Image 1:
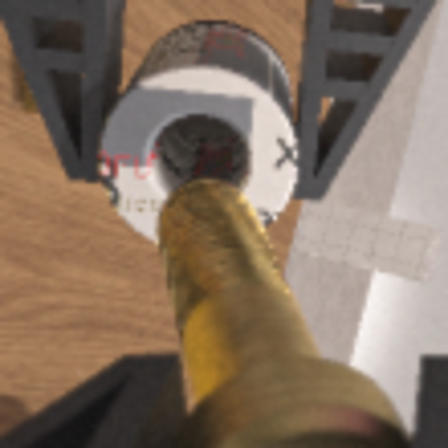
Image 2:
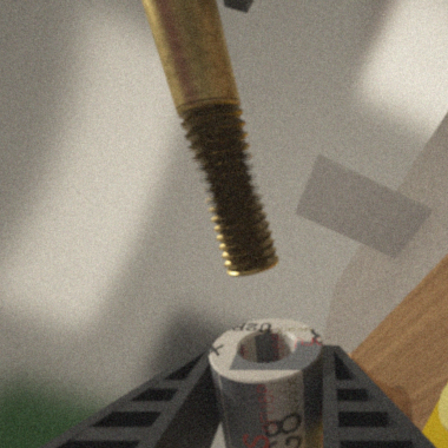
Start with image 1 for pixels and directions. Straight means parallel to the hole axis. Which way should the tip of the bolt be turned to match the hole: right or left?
Right

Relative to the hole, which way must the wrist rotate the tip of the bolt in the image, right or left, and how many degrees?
Right, 10 degrees

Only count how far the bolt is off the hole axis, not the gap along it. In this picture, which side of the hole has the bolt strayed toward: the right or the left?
It has strayed toward the right.

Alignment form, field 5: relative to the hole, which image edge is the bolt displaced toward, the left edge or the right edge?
Right edge

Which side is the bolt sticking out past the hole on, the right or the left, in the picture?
right

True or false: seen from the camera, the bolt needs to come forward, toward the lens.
True

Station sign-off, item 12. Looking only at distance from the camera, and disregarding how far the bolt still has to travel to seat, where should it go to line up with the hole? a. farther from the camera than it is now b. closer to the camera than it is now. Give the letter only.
b
